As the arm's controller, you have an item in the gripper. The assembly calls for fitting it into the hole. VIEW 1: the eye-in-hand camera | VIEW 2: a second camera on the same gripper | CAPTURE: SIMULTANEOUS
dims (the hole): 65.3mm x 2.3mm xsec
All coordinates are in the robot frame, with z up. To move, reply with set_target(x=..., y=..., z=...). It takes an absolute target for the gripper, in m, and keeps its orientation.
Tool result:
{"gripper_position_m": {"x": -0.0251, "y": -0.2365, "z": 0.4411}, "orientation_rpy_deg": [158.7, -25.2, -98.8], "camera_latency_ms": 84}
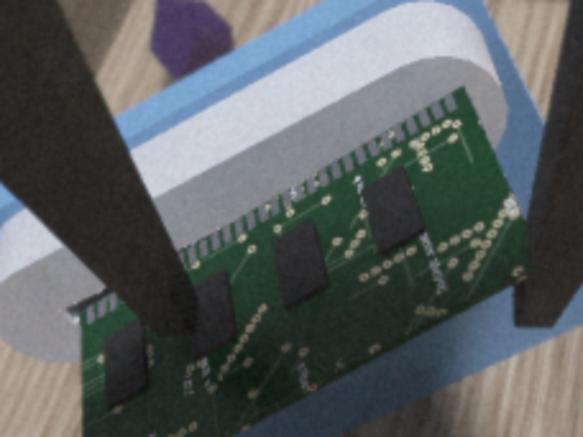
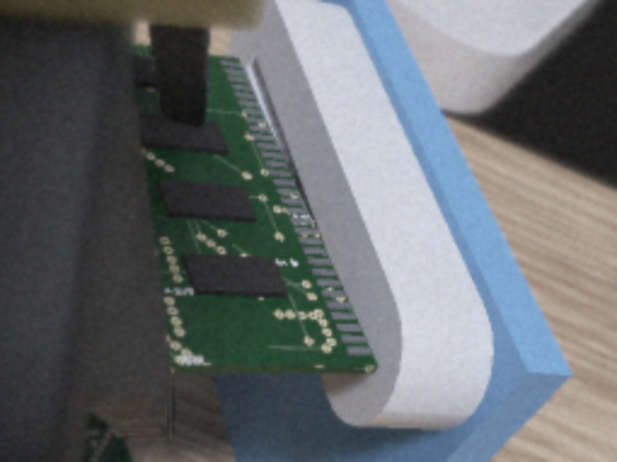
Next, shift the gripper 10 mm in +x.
set_target(x=-0.0151, y=-0.2365, z=0.4411)
